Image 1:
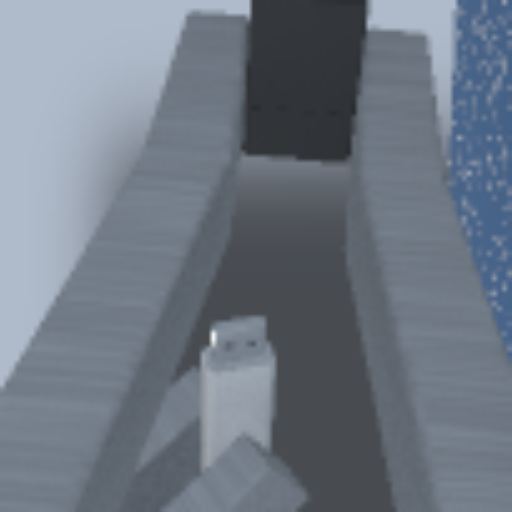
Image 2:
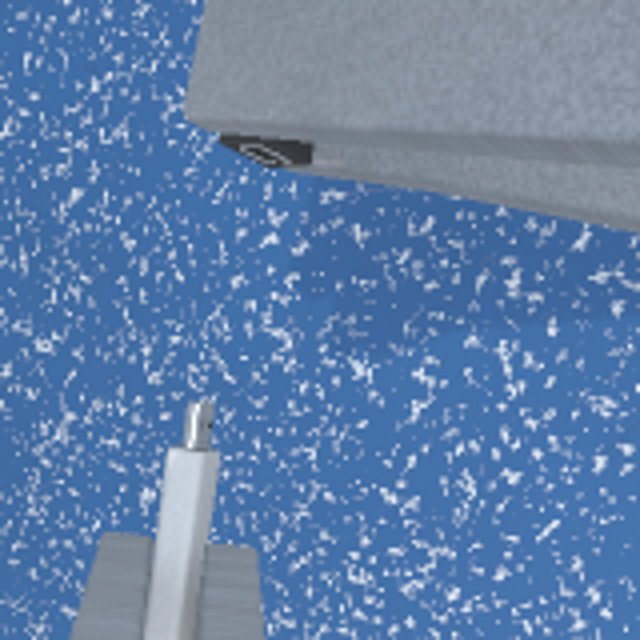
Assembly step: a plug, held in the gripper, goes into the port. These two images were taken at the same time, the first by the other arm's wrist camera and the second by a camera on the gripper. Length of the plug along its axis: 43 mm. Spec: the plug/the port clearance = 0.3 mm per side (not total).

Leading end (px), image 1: (239, 324)
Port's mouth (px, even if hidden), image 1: (296, 142)
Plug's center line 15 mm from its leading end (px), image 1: (237, 388)
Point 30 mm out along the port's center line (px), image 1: (281, 304)
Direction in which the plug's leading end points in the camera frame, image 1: [0.06, -0.76, -0.65]
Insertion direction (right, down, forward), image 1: [0.08, -0.78, -0.62]
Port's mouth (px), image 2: (265, 155)
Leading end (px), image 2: (202, 402)
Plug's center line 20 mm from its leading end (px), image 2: (183, 532)
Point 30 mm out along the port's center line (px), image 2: (238, 363)
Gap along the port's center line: 36.5 mm
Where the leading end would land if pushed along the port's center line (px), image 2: (234, 144)
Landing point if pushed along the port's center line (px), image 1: (252, 130)
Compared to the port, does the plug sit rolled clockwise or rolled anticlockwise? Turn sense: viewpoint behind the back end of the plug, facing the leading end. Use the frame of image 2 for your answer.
Clockwise
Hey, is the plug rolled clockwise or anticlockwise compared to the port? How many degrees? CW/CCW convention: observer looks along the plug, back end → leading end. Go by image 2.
19 degrees clockwise
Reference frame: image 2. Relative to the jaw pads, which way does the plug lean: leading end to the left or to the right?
Right
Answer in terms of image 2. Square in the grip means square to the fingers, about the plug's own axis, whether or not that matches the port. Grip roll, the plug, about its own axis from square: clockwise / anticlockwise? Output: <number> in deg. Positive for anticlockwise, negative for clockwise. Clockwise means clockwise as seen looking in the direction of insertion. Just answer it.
17
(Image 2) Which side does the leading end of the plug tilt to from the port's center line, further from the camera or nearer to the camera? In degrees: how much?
2 degrees nearer
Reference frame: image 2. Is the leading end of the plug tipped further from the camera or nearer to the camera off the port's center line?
Nearer
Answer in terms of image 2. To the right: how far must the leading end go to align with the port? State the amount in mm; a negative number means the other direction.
4.8
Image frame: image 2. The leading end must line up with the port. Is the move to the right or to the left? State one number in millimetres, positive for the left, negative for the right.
-4.8
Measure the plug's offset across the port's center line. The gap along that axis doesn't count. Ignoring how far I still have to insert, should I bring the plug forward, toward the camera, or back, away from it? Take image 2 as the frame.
I should bring it back.
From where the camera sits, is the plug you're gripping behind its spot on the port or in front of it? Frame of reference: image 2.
In front
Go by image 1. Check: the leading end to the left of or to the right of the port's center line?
Left
